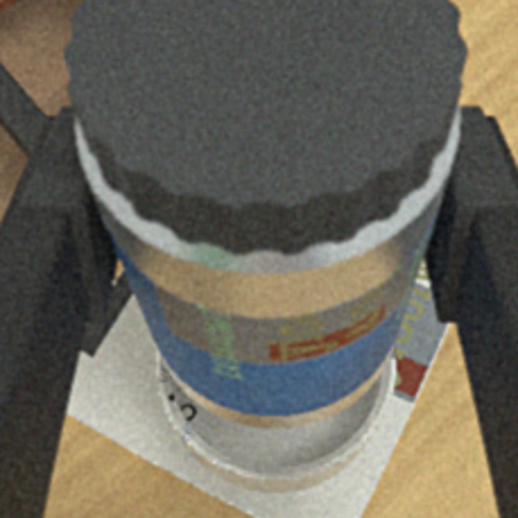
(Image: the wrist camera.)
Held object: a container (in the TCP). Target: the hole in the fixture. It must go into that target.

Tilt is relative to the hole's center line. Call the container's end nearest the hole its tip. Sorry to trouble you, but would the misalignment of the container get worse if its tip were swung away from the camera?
No
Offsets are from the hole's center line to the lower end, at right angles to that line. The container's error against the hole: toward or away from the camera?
Away
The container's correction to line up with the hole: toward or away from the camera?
Toward
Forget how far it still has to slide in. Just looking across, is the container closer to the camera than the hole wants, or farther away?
farther away
